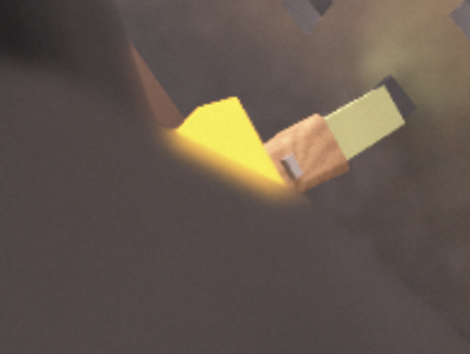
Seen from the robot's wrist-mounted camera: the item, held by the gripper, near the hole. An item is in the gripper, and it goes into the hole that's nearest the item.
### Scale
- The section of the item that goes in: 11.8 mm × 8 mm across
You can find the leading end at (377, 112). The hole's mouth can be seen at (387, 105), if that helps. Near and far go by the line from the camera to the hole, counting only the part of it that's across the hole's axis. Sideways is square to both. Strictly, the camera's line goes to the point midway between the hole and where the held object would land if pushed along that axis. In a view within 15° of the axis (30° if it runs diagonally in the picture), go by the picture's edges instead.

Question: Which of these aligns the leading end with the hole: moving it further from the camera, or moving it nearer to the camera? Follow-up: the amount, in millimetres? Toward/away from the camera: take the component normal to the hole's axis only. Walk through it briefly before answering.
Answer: Leading end at (377, 112), hole at (387, 105)
Gap along the axis ≈ 3.2 mm
Pushed straight in, it lands at (387, 105)
Its miss has a component of 0.1 px nearer to the camera
Scale that way ≈ 3.48 px/mm
Offset = 0.1 / 3.48 = 0.0 mm
Answer: 0.0 mm
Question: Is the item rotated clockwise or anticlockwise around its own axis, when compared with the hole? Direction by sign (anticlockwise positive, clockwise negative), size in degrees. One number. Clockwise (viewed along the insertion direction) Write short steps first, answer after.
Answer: Across its leading end, its midline runs from (367, 94) to (386, 129)
Matched to the hole, that would run from (365, 96) to (388, 128)
So it's rolled about 11° clockwise
Answer: -11
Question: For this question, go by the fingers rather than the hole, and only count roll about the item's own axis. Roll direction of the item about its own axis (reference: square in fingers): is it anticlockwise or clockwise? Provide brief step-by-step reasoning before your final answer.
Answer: Across its leading end, its midline runs from (367, 94) to (386, 129)
Square in the fingers, that would run from (373, 94) to (381, 130)
So it's rolled about 24° anticlockwise
Answer: anticlockwise
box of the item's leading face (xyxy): [351, 85, 404, 137]
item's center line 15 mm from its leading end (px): (321, 146)
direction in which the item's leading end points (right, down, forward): [0.76, -0.33, 0.57]
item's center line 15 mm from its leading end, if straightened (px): (325, 148)
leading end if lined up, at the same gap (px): (377, 112)
